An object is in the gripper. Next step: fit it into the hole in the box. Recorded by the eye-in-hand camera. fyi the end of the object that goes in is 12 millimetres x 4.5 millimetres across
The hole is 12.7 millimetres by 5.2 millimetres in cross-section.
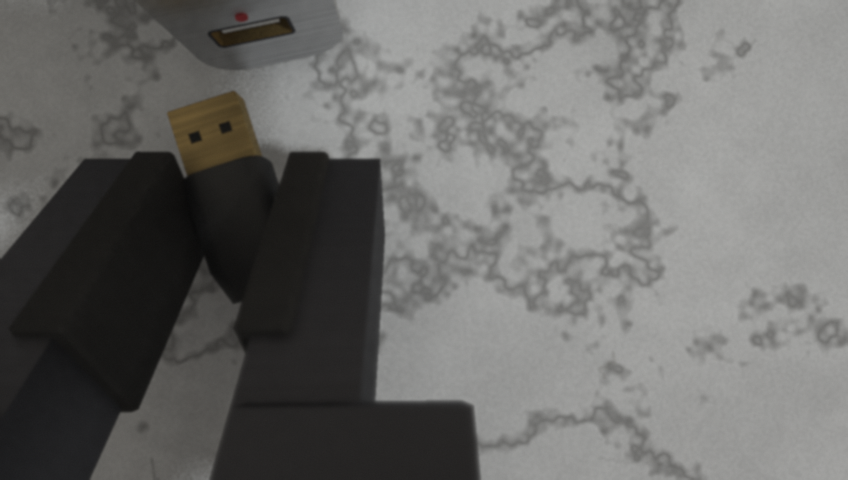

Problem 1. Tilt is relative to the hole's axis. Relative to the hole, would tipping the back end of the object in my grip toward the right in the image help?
No
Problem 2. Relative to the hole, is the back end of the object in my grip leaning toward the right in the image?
Yes
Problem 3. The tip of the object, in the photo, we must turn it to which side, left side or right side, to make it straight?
right
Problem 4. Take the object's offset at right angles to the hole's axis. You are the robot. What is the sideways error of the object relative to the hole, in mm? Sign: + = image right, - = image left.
-9.9 mm
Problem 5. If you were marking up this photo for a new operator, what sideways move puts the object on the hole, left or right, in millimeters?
Right, 9.9 mm
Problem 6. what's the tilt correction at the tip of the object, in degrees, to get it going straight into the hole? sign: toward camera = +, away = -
+2°
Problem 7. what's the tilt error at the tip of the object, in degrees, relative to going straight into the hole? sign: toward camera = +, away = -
-2°
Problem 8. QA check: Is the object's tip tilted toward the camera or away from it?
The tip is tilted 2° away from the camera.
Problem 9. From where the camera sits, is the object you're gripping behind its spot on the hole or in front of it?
Behind
